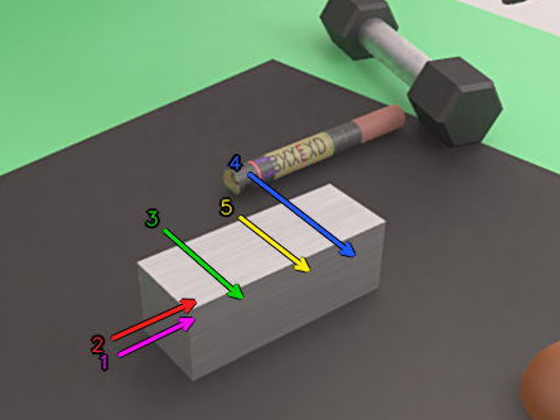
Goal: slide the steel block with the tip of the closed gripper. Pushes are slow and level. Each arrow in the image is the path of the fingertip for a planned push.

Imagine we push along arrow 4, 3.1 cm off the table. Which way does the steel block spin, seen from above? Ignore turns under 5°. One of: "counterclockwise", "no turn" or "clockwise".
clockwise
